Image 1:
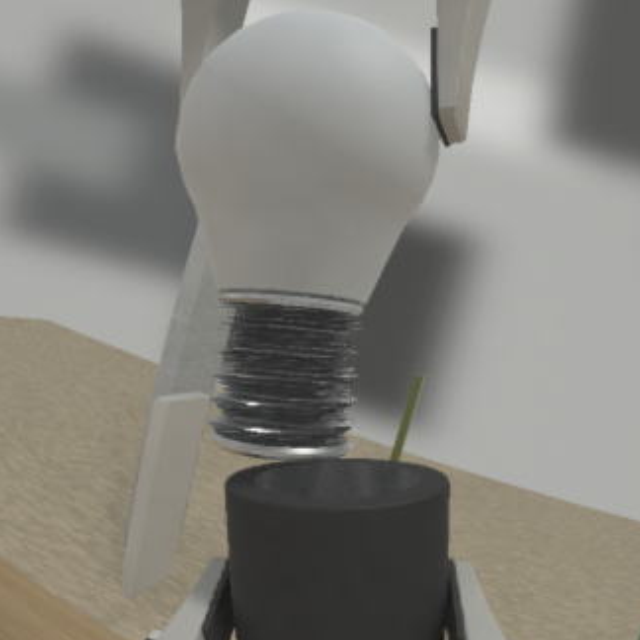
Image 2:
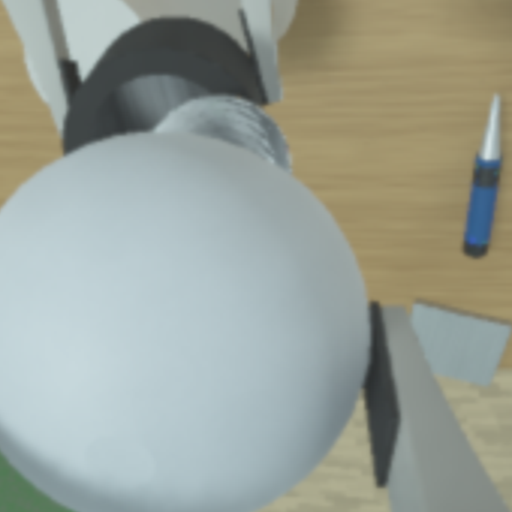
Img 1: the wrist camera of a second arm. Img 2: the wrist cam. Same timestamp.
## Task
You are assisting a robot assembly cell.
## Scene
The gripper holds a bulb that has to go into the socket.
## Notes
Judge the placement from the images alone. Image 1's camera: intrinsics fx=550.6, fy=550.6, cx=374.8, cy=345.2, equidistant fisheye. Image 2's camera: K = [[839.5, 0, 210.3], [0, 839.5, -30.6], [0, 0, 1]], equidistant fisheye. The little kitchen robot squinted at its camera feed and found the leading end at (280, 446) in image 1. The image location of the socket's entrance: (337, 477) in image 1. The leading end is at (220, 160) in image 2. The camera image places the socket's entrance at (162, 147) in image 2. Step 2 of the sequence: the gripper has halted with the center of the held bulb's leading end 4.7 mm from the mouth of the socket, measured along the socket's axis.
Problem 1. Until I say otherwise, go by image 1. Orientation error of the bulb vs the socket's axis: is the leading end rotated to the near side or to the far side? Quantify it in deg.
1° to the far side
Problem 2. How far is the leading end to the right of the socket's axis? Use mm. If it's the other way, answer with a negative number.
-10
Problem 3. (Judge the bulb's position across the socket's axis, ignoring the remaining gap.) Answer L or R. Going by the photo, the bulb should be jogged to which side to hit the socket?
R
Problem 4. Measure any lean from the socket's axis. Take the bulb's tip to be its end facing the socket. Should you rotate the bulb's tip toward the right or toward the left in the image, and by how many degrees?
Toward the right, 5°
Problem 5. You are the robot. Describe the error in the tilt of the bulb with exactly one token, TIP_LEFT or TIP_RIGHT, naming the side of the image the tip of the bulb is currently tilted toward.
TIP_LEFT
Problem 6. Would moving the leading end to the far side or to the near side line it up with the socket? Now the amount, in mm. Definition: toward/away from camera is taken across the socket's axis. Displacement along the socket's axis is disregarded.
5 mm to the near side
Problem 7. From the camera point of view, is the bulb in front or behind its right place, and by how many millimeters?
Behind, 5 mm
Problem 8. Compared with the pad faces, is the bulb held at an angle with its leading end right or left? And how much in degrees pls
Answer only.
5° left
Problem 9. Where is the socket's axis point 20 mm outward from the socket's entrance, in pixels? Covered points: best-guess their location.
(335, 358)
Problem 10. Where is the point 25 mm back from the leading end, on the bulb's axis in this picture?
(291, 303)
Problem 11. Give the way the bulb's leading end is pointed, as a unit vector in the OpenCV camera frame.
[-0.08, 1.00, -0.01]
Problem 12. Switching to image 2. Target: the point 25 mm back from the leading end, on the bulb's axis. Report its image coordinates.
(200, 221)
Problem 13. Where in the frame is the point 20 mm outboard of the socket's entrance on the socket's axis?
(150, 189)
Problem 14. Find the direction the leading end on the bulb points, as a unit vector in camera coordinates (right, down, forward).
[0.13, -0.15, 0.98]
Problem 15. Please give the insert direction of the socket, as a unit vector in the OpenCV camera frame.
[0.04, -0.14, 0.99]
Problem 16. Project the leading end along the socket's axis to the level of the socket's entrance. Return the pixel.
(221, 151)
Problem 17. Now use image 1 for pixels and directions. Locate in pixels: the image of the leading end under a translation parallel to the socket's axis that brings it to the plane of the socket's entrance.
(281, 472)
